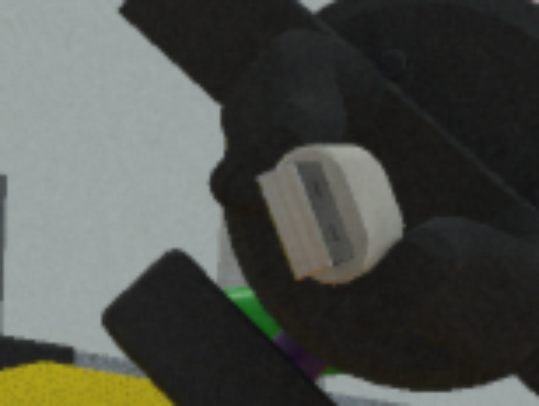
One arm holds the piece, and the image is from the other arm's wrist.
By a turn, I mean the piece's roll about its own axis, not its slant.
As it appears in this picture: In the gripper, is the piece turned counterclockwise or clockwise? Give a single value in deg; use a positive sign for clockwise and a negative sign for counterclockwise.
27
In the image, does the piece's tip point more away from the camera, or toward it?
toward
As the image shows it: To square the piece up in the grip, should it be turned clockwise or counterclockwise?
counterclockwise
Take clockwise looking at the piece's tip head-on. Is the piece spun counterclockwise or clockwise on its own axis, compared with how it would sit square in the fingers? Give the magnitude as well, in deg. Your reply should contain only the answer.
clockwise, 27°
